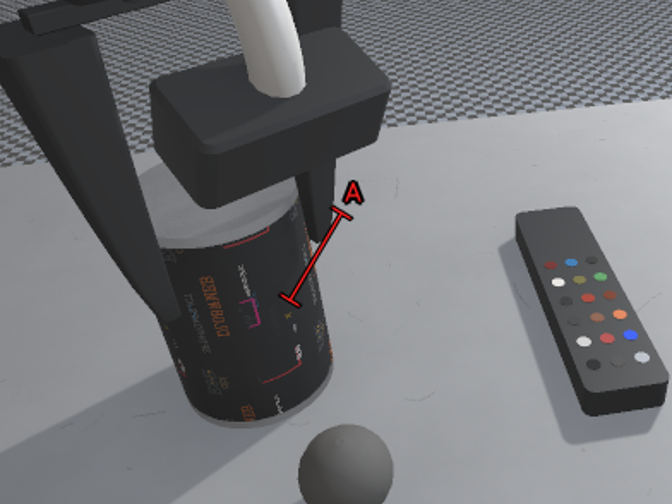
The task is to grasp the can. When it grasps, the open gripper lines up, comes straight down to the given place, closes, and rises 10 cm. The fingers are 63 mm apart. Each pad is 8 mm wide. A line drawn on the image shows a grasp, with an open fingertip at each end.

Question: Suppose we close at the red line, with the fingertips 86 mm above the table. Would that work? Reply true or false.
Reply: false
